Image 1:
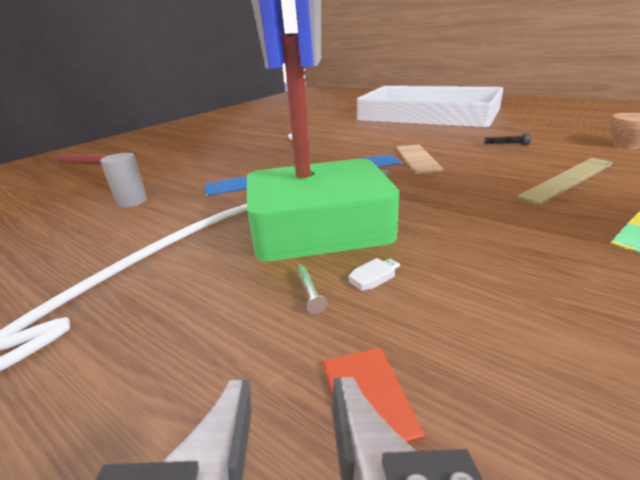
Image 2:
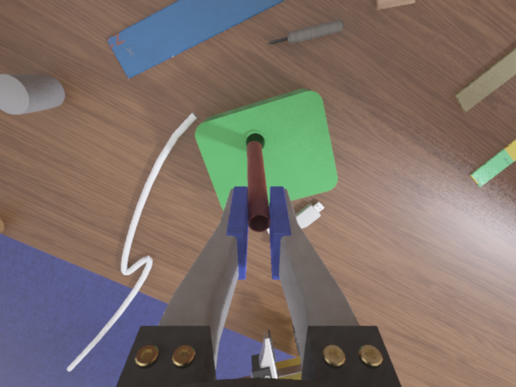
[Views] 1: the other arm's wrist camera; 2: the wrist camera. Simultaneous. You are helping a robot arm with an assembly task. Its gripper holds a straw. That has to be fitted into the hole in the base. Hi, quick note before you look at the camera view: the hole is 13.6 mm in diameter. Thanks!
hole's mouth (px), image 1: (305, 174)
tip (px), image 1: (303, 174)
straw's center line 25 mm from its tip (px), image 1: (300, 140)
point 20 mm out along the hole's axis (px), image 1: (302, 145)
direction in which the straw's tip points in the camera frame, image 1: [0.04, 0.76, 0.65]
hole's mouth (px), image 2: (255, 142)
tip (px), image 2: (254, 148)
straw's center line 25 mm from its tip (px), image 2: (255, 164)
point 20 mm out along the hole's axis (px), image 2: (255, 149)
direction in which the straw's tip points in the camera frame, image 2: [-0.04, -0.55, 0.83]
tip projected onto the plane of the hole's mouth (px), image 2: (254, 147)
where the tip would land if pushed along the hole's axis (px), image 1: (303, 176)

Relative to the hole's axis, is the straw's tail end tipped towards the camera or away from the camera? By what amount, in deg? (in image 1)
11° towards

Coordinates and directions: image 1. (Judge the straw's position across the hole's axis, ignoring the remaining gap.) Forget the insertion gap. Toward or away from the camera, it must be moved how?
Away from the camera

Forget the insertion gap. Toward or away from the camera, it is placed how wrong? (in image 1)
Too much toward the camera

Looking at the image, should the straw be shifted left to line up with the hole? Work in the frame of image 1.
No

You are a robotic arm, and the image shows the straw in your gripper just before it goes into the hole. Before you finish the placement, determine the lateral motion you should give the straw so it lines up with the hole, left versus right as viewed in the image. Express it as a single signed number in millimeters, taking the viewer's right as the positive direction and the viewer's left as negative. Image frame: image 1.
+1.5 mm

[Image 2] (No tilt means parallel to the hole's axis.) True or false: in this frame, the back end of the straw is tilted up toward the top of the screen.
False

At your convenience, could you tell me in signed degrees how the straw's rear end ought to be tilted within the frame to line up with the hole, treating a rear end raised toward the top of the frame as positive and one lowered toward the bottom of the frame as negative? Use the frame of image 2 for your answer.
+10°
